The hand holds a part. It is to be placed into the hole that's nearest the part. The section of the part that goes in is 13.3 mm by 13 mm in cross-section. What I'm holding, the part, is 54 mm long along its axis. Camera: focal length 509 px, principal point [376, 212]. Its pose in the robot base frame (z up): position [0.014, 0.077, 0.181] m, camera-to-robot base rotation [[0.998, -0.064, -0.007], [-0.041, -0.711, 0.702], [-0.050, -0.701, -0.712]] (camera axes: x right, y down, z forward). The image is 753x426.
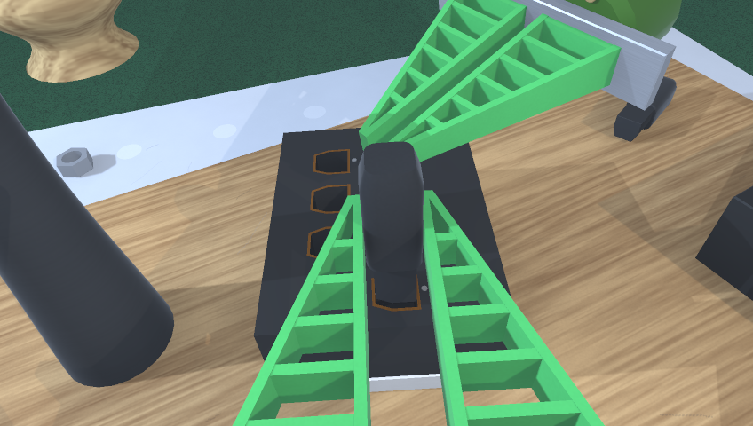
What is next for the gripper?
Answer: It's lined up and straight, so slide it straight in.
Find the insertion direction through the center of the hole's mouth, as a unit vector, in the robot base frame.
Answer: [0.00, 0.00, -1.00]
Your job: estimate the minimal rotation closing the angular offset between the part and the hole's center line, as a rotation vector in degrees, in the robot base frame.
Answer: [0, 0, 0]
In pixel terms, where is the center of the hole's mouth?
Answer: [395, 290]
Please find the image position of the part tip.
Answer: [395, 286]
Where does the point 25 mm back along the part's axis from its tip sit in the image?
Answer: [392, 235]
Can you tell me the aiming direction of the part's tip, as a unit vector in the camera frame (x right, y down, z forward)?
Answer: [0.05, 0.70, 0.71]
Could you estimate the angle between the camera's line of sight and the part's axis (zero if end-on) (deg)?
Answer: 36.2
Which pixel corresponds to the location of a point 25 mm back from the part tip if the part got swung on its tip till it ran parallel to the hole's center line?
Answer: [393, 234]
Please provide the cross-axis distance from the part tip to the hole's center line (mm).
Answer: 0.3
